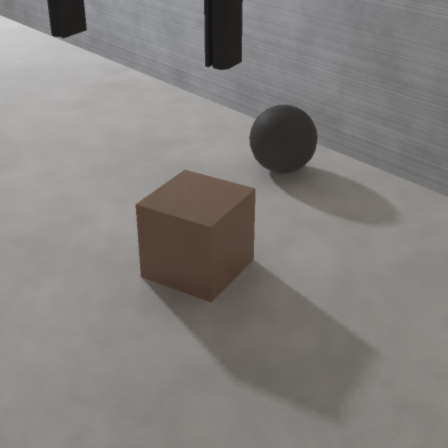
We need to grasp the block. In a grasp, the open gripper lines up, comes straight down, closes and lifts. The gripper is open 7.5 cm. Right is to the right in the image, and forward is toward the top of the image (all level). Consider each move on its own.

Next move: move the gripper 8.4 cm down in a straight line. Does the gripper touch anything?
Yes

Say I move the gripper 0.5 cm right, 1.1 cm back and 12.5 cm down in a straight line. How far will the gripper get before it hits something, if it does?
About 6.6 cm

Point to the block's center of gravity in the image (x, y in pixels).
(197, 233)

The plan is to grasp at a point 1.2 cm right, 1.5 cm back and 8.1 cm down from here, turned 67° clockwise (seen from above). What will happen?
It's held firmly, and lifts cleanly.

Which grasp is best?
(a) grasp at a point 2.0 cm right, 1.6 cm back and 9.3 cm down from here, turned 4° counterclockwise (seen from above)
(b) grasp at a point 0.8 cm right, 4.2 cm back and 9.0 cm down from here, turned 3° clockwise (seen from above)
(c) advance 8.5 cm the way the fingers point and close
(a)

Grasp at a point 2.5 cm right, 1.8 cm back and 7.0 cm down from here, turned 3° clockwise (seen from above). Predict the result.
It's held firmly, and lifts cleanly.

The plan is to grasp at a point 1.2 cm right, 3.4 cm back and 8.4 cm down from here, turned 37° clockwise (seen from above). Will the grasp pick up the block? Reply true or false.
false

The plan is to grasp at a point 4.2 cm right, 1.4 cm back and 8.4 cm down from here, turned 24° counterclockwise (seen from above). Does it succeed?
No

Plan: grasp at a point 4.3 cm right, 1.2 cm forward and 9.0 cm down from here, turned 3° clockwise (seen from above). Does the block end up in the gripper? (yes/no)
no

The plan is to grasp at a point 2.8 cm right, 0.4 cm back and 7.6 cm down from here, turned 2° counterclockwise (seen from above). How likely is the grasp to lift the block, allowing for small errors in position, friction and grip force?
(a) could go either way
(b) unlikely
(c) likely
c

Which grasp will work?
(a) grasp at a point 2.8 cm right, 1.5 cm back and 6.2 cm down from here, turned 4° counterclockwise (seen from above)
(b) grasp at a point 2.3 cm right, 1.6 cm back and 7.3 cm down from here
(b)

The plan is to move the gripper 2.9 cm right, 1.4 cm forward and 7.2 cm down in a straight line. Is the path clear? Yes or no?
Yes
